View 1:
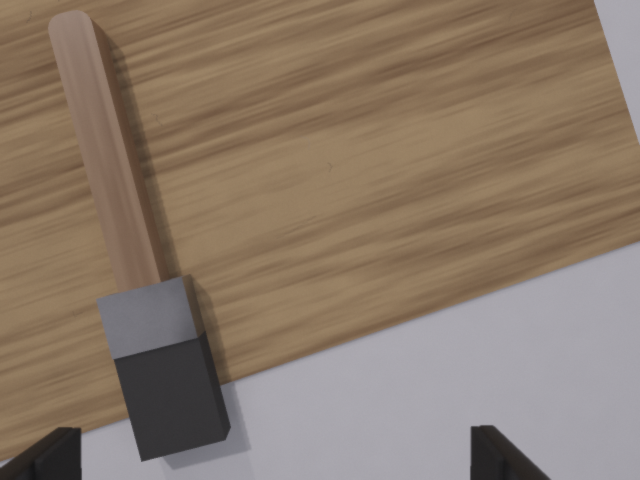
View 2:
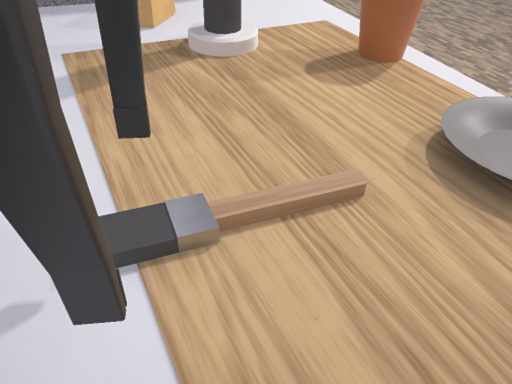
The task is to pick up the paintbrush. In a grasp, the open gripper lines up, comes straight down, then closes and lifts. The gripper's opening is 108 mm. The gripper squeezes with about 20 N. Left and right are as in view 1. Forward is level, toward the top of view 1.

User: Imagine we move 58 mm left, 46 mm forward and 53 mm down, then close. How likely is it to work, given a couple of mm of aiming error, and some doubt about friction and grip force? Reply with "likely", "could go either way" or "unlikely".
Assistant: unlikely

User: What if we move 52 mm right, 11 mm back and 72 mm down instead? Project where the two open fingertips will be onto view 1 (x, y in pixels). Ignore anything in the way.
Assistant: [286, 394] and [526, 394]

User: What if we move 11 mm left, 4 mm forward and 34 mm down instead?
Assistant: [101, 394] and [404, 393]

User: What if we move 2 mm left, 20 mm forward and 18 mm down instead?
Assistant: [105, 363] and [443, 362]

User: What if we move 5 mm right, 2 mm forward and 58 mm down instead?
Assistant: [170, 377] and [430, 376]

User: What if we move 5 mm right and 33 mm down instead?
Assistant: [147, 406] and [450, 405]

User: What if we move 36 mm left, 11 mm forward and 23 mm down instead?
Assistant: [9, 386] and [337, 385]
